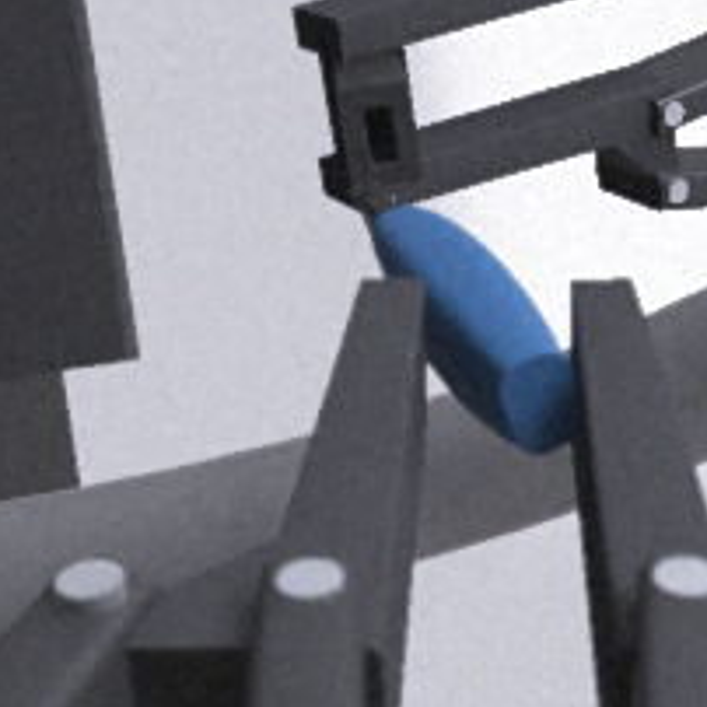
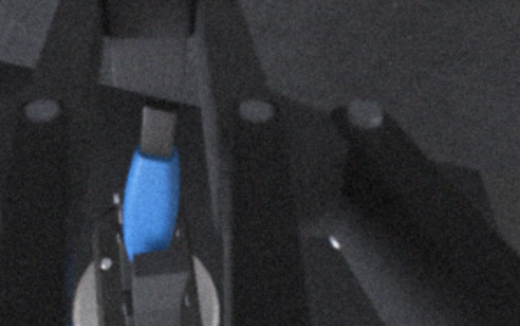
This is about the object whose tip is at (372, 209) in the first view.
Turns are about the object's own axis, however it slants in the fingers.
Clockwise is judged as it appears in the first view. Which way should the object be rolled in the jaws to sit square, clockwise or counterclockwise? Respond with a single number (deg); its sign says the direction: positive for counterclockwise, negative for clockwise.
-19.2
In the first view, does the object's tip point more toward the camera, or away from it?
Away
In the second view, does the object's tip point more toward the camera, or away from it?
Toward
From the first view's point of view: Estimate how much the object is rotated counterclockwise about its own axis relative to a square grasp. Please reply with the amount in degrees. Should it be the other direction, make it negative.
19.2
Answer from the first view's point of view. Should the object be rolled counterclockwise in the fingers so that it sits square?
No
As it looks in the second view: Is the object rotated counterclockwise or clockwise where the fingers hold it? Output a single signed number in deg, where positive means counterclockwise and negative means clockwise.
-19.2
